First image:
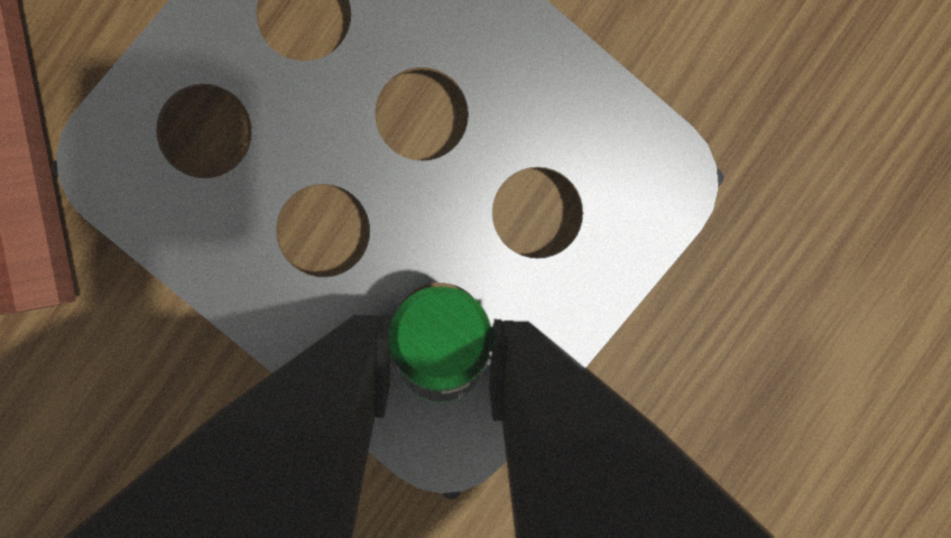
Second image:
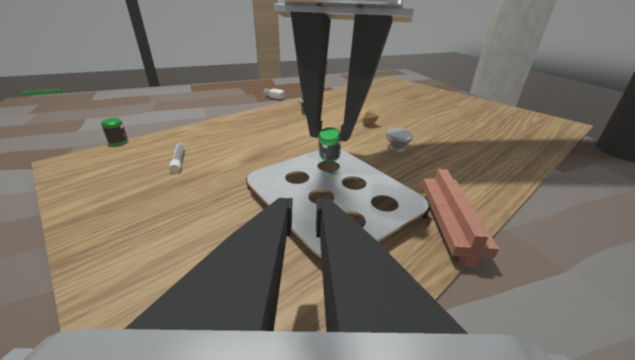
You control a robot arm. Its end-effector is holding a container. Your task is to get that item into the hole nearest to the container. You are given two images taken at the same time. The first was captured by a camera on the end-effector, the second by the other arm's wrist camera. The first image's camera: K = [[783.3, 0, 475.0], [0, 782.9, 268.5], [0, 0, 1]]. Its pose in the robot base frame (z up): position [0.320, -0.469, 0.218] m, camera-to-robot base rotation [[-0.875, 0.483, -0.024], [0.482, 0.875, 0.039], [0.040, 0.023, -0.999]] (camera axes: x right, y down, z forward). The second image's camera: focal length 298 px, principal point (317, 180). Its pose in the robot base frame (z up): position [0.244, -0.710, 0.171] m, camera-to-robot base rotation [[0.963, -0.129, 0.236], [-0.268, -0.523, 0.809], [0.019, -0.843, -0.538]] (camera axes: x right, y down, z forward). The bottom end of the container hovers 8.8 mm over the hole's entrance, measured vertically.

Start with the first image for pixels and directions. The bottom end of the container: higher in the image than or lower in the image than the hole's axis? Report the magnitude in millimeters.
lower, 6.6 mm
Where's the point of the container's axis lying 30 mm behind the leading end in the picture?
(441, 335)
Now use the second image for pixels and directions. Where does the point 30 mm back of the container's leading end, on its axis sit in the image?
(329, 133)
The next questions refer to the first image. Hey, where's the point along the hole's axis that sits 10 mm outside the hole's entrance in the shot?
(440, 332)
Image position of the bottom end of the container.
(441, 358)
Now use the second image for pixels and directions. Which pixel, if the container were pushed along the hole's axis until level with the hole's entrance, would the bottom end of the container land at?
(329, 163)
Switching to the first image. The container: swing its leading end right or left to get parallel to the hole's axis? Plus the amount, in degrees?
0°
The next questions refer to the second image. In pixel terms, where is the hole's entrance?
(328, 166)
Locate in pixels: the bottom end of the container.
(329, 155)
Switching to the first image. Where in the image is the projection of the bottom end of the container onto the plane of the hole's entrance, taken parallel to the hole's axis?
(441, 353)
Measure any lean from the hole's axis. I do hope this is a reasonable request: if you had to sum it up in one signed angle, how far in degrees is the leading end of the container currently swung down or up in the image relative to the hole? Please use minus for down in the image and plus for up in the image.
-17°
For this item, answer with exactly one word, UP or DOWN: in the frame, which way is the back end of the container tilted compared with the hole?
UP
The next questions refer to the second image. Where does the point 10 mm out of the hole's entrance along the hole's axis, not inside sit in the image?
(329, 157)
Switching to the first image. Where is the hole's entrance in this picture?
(440, 328)
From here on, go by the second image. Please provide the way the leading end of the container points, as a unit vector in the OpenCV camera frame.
[0.05, 0.65, 0.76]
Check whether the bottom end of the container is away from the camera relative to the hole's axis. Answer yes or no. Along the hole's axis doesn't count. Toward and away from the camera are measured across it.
yes
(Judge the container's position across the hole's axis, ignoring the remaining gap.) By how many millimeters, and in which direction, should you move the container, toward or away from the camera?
6.5 mm toward the camera
